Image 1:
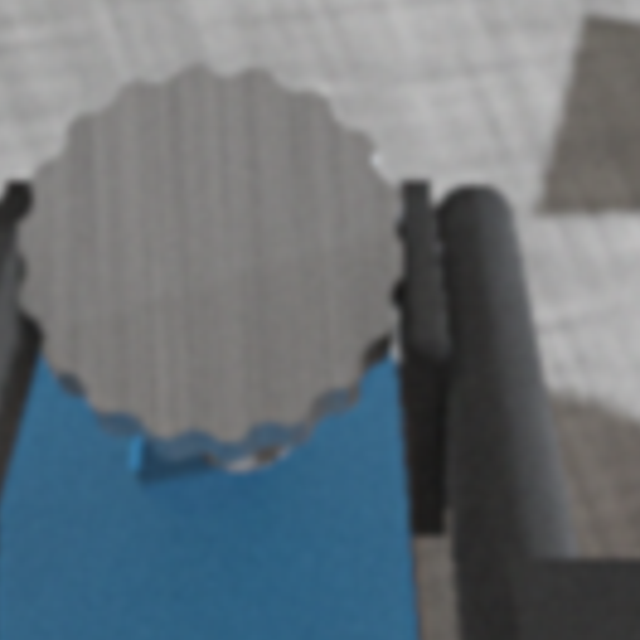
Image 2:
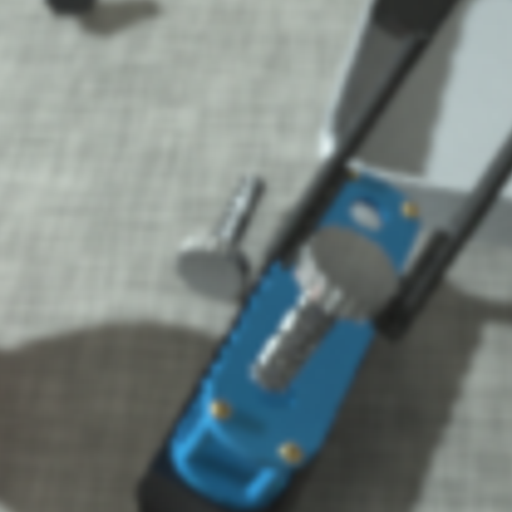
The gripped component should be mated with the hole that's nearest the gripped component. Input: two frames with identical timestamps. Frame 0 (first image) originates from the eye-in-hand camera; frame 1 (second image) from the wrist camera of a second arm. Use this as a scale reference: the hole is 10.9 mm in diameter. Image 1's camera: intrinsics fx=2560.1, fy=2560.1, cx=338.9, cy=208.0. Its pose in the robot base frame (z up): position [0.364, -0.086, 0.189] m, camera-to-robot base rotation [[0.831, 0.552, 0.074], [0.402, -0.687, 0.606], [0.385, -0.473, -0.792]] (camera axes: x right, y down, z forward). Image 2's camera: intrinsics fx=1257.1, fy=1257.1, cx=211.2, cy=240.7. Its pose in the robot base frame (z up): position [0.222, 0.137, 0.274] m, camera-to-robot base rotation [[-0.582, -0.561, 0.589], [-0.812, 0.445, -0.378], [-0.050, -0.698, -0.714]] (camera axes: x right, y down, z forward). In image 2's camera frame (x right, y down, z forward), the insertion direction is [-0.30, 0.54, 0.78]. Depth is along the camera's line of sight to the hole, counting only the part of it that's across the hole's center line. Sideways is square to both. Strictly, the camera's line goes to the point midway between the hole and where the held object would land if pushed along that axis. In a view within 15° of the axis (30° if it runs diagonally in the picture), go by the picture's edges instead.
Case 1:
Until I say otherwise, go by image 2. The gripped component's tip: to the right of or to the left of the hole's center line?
left
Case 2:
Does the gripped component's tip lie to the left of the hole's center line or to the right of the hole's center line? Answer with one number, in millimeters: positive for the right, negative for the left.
-3.1
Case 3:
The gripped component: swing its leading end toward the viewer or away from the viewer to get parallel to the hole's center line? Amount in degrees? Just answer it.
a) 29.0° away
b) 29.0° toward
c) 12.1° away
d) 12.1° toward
c
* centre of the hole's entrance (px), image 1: (202, 453)
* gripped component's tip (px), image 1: (241, 410)
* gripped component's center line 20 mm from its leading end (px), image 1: (229, 347)
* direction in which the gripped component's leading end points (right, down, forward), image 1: [0.01, 0.30, 0.96]
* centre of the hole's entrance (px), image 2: (276, 390)
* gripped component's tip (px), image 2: (270, 377)
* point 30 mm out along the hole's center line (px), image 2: (319, 334)
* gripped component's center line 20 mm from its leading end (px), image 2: (306, 329)
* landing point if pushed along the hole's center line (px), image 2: (263, 386)
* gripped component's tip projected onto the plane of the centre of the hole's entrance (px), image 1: (243, 438)
